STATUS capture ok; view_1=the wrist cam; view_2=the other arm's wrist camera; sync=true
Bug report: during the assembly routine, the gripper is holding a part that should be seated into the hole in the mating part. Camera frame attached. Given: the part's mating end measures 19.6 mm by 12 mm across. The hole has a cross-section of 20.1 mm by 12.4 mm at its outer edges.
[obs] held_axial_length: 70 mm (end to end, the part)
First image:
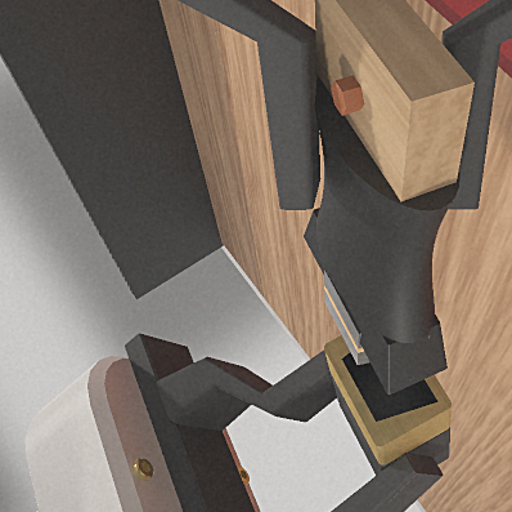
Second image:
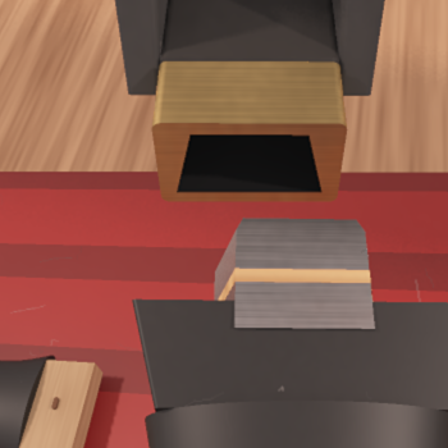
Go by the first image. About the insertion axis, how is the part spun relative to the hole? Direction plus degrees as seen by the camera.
CW 2°
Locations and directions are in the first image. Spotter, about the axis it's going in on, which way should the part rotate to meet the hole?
Counterclockwise
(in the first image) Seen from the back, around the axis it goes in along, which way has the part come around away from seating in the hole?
Clockwise
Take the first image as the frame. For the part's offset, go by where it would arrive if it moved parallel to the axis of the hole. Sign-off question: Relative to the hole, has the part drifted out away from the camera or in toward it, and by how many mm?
Out away from the camera, 5 mm
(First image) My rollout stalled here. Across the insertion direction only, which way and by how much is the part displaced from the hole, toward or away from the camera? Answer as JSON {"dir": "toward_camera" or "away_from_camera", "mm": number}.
{"dir": "away_from_camera", "mm": 5}
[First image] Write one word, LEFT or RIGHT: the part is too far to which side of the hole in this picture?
LEFT
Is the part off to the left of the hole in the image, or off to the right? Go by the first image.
It's off to the left.
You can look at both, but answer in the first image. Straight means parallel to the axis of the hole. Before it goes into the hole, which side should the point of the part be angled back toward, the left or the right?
It should be angled back toward the right.
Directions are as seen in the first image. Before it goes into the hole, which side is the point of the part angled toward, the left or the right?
It's angled toward the left.
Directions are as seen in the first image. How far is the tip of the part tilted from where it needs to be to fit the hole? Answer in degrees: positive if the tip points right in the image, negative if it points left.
-6°
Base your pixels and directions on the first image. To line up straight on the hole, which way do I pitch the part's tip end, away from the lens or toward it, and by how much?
Away from the lens, 2°
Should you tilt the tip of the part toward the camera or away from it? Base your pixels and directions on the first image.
away
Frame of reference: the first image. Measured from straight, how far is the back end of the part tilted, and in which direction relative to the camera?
2°, away from the camera
